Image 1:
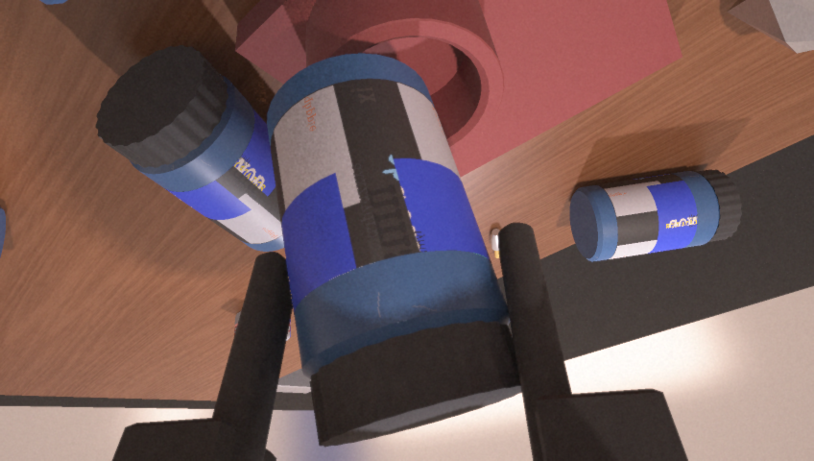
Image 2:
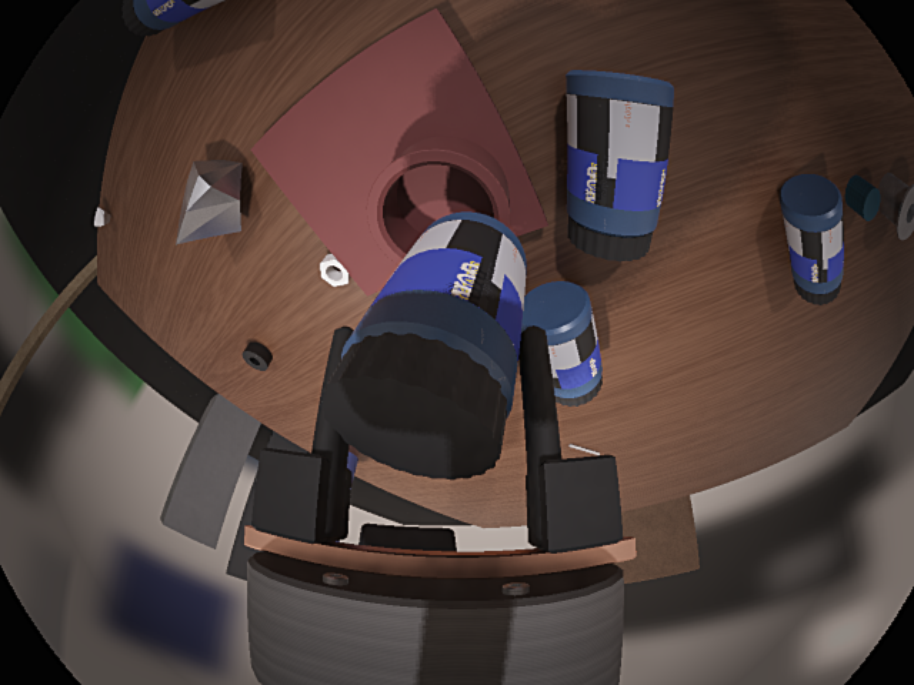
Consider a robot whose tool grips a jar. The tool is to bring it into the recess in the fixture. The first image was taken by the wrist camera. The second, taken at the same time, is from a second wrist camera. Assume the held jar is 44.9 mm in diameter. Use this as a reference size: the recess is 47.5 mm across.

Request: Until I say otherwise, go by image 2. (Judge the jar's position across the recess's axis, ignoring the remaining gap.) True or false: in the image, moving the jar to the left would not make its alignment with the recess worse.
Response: True
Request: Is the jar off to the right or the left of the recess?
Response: It's off to the right.
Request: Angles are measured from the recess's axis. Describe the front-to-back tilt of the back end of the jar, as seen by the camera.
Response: Leaning toward the camera
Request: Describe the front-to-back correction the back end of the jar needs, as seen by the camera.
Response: Leaning away from the camera
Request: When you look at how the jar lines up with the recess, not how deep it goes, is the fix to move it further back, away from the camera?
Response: No
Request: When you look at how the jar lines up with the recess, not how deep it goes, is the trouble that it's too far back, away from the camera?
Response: Yes
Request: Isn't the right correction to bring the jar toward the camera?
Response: Yes
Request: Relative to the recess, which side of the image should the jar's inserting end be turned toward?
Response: Left
